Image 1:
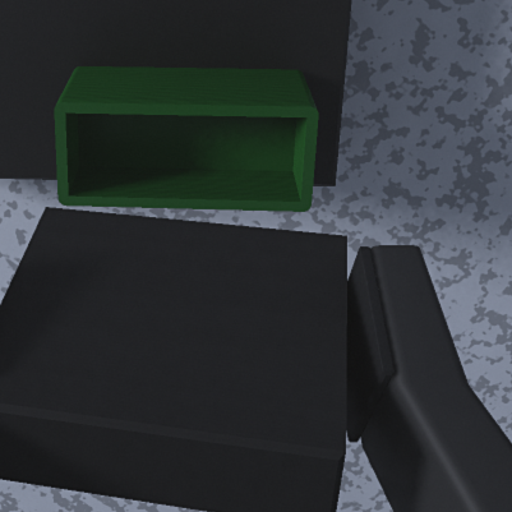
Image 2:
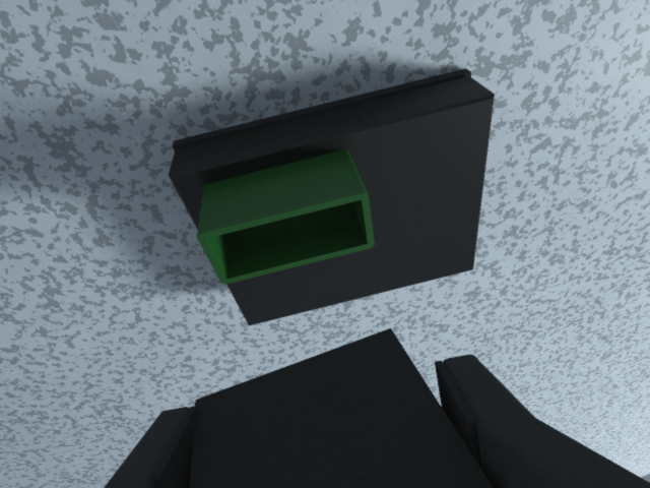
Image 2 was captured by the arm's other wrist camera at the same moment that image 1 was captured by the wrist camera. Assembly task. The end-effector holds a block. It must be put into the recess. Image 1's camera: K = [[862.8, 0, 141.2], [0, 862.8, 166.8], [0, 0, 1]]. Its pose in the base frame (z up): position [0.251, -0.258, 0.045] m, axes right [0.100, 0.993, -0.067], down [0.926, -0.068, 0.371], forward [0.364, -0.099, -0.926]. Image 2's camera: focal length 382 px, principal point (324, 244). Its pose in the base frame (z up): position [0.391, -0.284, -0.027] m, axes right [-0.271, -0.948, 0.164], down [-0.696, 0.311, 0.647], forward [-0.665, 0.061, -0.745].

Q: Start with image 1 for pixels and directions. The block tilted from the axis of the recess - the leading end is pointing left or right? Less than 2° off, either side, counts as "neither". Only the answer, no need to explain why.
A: right
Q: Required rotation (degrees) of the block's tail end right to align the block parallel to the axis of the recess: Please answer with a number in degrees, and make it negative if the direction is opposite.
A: +7
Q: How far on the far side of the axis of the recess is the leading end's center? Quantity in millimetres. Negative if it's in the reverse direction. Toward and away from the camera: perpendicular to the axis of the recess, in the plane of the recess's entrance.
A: -2.3
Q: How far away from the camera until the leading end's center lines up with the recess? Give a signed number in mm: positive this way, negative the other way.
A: +2.3
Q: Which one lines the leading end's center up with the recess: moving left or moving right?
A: left
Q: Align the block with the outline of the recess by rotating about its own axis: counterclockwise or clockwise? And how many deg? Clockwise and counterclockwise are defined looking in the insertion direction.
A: 0°
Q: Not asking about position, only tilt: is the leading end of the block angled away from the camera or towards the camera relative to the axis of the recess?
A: towards
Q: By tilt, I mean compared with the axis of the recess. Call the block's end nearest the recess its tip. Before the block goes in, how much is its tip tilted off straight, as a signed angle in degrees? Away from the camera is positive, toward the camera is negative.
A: -14°
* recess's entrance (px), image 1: (184, 157)
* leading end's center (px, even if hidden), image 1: (192, 255)
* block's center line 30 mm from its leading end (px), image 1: (157, 412)
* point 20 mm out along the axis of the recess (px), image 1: (182, 197)
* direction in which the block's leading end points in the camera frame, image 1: [0.19, -0.57, 0.80]
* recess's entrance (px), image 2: (290, 241)
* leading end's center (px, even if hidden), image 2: (303, 383)
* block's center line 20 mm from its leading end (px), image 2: (325, 464)
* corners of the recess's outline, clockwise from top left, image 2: (205, 238), (361, 199), (367, 243), (226, 279)
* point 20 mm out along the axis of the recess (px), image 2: (297, 287)
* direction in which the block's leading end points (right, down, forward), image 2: [-0.24, -0.42, 0.87]
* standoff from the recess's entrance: 47.0 mm
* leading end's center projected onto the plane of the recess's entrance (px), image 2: (285, 248)
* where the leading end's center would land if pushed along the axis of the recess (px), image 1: (195, 147)
